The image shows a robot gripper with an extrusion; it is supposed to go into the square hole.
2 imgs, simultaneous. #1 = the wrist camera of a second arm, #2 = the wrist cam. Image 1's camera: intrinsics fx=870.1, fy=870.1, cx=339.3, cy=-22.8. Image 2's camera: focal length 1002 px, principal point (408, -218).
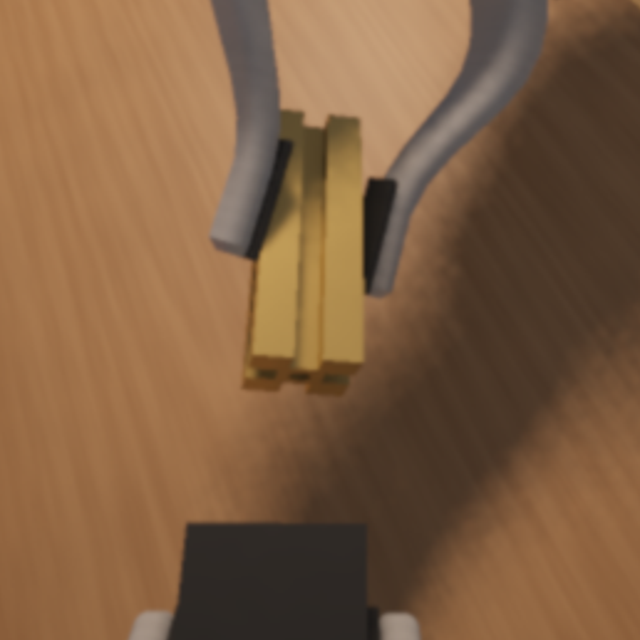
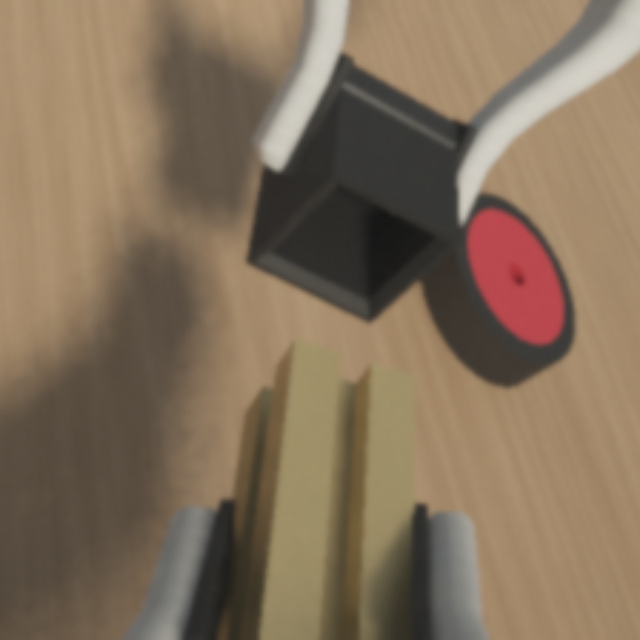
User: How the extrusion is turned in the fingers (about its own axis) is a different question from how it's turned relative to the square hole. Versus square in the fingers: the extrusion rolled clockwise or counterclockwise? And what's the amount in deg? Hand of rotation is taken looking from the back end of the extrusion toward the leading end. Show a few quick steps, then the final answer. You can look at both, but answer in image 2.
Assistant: Across its leading end, its midline runs from (269, 375) to (387, 412)
Square in the fingers, that would run from (264, 393) to (393, 395)
So it's rolled about 25° clockwise
Final answer: clockwise, 25°

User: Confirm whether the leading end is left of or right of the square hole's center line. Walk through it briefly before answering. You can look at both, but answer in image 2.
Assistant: Leading end at (329, 394), square hole at (352, 252)
Gap along the axis ≈ 26.1 mm
Pushed straight in, it lands at (340, 249)
Its miss has a component of 12.3 px left
Scale that way ≈ 5.59 px/mm
Offset = 12.3 / 5.59 = 2.2 mm
Final answer: left

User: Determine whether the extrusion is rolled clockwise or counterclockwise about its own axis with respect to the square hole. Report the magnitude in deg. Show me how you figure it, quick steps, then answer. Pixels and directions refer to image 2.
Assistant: Across its leading end, its midline runs from (269, 375) to (387, 412)
Matched to the square hole, that would run from (275, 369) to (381, 418)
So it's rolled about 11° counterclockwise
Final answer: counterclockwise, 11°

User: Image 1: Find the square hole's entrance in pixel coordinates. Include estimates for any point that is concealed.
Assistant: (280, 540)

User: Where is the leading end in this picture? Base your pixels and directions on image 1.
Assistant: (300, 376)

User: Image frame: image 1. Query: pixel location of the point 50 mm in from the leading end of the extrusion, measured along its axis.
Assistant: (308, 143)

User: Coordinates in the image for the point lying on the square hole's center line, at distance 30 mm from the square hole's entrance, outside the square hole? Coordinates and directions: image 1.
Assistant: (289, 353)

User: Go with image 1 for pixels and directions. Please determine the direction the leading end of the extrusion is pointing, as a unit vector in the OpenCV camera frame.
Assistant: [-0.01, 0.74, -0.67]

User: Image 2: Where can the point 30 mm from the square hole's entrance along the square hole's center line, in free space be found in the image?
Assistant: (341, 423)

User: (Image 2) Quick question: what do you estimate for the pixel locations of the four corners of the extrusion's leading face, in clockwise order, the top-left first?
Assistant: (295, 338), (415, 376), (360, 446), (245, 412)

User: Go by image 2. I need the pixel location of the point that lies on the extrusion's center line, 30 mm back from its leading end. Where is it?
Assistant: (310, 625)

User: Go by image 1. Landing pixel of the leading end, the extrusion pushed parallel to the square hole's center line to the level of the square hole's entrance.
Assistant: (293, 541)

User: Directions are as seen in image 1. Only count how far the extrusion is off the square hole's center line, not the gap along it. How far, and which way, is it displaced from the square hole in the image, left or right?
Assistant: 2.2 mm right

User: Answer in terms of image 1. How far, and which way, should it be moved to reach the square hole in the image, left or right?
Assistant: 2.2 mm left
